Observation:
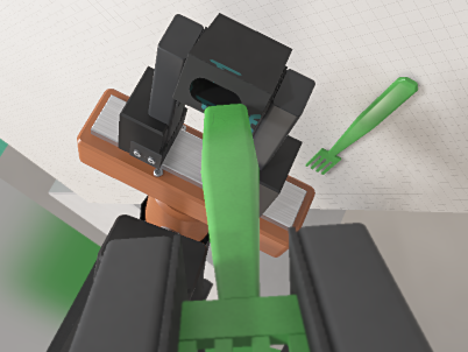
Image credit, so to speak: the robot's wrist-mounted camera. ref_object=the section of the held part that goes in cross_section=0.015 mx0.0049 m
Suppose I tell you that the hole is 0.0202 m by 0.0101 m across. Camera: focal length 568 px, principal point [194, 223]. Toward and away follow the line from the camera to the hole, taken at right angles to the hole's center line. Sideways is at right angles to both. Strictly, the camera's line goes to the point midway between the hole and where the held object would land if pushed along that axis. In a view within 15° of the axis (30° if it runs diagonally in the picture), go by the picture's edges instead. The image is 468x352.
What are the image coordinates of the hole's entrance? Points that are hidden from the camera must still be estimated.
[215, 97]

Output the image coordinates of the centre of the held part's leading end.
[225, 109]

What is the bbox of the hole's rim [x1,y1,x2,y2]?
[189, 77, 241, 115]

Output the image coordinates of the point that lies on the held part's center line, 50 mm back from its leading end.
[228, 156]

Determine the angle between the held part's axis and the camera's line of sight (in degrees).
14.9 deg

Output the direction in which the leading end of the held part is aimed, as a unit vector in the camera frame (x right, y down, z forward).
[0.03, -0.44, 0.90]

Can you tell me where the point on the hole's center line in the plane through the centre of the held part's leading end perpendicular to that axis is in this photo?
[212, 101]

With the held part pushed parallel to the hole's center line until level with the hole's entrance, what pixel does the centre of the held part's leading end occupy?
[228, 104]

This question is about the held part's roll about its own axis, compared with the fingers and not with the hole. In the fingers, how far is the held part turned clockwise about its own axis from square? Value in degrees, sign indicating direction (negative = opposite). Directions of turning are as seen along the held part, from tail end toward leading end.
0.0

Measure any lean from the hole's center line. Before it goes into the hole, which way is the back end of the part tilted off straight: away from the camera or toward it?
The back end is tilted 20.6° toward the camera.

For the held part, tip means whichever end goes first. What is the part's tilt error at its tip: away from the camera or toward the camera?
The tip is off by 20.6° away from the camera.

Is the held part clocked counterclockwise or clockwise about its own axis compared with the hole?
counterclockwise

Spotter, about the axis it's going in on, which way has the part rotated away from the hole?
Counterclockwise

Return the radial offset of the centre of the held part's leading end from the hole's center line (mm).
5 mm
